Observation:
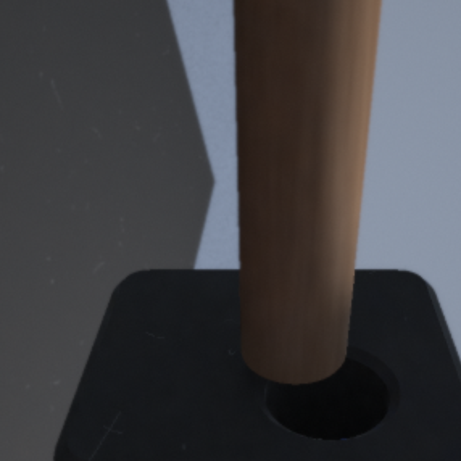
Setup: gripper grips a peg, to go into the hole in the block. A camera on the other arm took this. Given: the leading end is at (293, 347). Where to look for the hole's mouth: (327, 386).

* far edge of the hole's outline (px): (327, 347)
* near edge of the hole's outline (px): (326, 432)
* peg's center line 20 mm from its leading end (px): (300, 174)
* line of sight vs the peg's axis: 50°
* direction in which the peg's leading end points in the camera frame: [-0.01, 0.81, 0.59]
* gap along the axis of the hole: 3 mm
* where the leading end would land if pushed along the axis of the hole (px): (293, 372)

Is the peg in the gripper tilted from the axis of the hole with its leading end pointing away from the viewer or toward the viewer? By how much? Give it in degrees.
2° away

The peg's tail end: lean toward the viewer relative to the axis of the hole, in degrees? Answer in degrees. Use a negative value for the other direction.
2

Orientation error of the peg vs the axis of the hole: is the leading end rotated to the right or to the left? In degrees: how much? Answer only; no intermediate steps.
1° left

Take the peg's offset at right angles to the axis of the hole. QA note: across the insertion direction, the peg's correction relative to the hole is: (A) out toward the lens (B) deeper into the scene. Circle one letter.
A

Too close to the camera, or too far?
Too far.

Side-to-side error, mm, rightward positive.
-4 mm

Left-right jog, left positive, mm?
-4 mm
